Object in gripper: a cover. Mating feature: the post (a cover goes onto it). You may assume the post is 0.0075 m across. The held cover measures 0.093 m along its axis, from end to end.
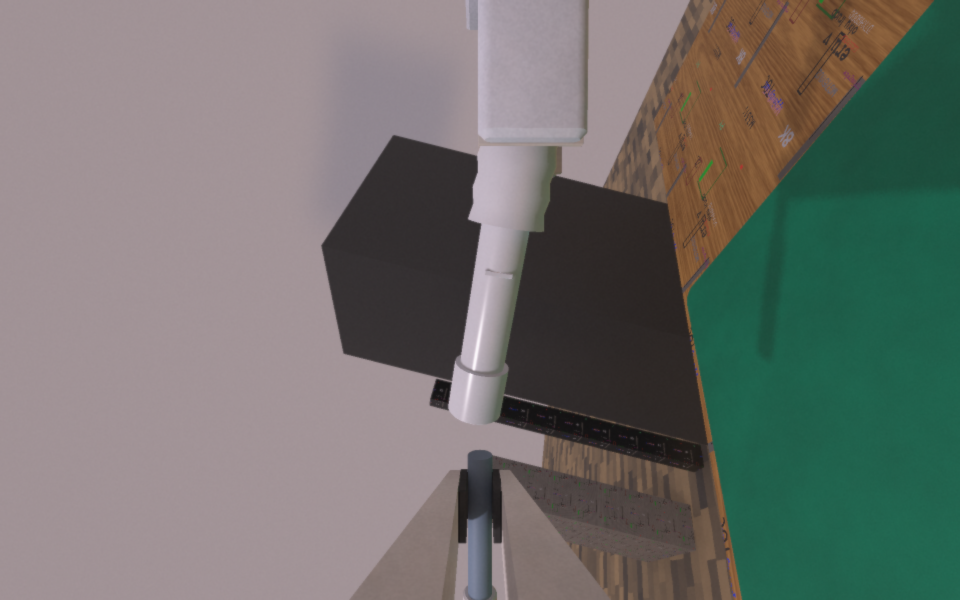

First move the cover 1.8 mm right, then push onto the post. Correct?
Not yet. Tilt the cover's tail end 9° left and 14° away from the camera, pivoting on its leading end. Then make that move, and guide it straight on.
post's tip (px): [479, 454]
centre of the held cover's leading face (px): [474, 410]
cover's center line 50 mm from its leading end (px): [502, 247]
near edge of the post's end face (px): [480, 459]
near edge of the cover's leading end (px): [472, 424]
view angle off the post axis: 67°
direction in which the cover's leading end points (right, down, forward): [-0.15, 0.95, 0.27]
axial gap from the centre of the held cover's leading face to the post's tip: 13.8 mm
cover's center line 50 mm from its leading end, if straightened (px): [474, 244]
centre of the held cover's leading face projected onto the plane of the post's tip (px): [474, 455]
